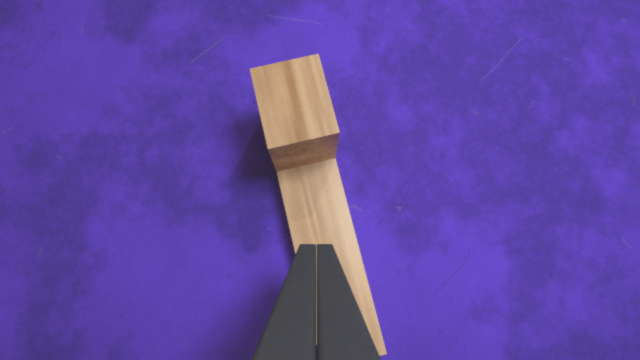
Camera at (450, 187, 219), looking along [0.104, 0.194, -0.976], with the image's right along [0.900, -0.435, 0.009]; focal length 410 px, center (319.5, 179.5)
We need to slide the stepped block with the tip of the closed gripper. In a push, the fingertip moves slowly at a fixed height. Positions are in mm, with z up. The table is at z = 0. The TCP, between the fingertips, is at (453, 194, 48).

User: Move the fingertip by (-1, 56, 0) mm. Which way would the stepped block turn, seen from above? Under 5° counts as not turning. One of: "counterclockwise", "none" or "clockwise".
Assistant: clockwise

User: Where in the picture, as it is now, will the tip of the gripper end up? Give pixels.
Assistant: (258, 136)

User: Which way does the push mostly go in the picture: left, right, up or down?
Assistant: up

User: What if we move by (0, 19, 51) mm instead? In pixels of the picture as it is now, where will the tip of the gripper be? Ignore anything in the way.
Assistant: (288, 187)
